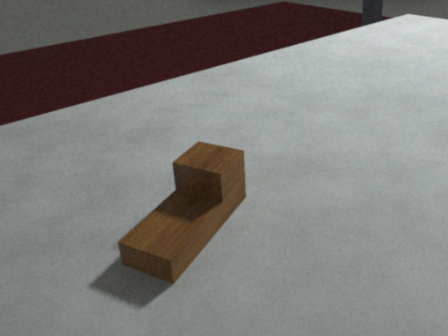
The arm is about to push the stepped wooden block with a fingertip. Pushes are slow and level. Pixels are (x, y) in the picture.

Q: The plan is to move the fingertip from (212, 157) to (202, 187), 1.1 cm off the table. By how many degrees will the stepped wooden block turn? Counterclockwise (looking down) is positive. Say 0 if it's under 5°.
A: 0
